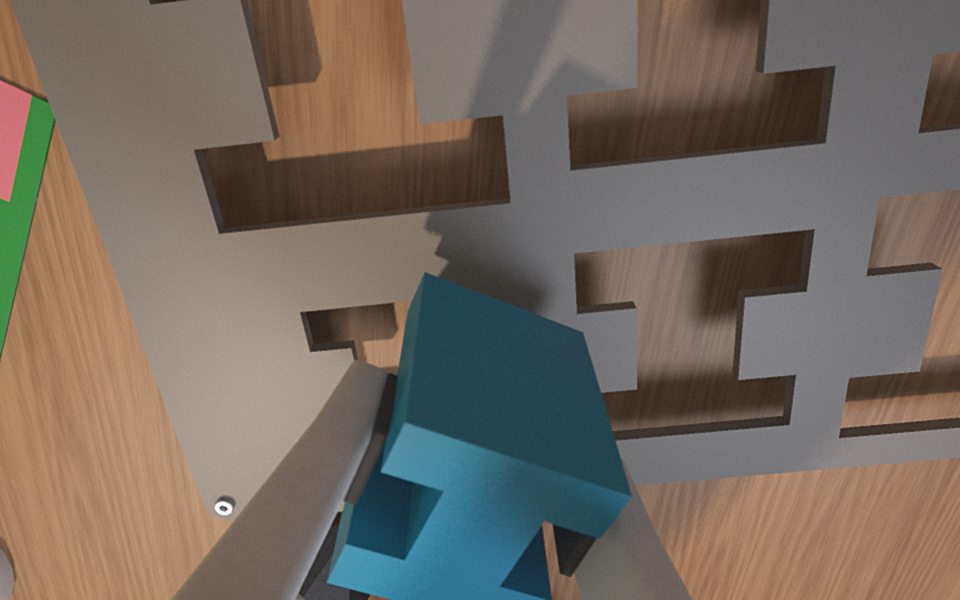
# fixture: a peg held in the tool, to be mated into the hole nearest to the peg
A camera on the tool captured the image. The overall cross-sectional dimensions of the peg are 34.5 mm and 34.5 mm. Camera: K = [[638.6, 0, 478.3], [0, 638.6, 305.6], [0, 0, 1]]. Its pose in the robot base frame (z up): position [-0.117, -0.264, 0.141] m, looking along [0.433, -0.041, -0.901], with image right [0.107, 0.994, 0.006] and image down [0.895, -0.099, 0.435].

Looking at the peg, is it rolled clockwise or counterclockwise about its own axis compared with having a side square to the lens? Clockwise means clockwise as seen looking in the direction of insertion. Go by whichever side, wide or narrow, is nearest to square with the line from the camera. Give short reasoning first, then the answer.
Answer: Across its leading end, its midline runs from [393, 341] to [545, 394]
Square to the camera, that would run from [388, 369] to [553, 367]
So it's rolled about 24° clockwise
So: clockwise
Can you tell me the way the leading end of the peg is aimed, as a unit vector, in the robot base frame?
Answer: [-0.07, 0.00, -1.00]
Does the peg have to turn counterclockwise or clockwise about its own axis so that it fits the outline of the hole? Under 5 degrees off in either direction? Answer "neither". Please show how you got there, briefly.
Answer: Across its leading end, its midline runs from [393, 341] to [545, 394]
Matched to the hole, that would run from [390, 376] to [553, 360]
So it's rolled about 30° clockwise
So: counterclockwise
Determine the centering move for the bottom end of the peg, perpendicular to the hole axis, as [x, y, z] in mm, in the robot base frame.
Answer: [5.2, -18.6, 0.0]
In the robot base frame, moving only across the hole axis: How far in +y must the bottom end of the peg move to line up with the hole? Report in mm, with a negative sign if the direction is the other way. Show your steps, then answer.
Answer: Move right ≈ -16.8 mm, along [0.24, 0.97, 0.00]
Move away from the camera ≈ 9.4 mm, along [0.97, -0.24, 0.00]
y: -16.8 × 0.97 + 9.4 × -0.24 = -18.6 mm
So: -18.6
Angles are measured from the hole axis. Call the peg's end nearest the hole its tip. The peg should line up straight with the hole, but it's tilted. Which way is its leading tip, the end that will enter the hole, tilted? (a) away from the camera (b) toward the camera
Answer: b
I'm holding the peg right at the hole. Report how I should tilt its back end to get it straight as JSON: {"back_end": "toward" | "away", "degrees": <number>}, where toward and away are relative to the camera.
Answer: {"back_end": "toward", "degrees": 4}
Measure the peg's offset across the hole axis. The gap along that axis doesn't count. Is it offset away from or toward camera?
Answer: Toward
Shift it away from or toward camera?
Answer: Away
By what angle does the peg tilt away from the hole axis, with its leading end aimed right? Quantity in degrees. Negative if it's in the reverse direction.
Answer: -1
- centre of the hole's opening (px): [393, 373]
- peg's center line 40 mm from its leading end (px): [472, 517]
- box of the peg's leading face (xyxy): [371, 274, 574, 448]
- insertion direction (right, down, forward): [-0.01, -0.43, 0.90]
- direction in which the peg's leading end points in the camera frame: [-0.02, -0.49, 0.87]
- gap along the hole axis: 9.8 mm
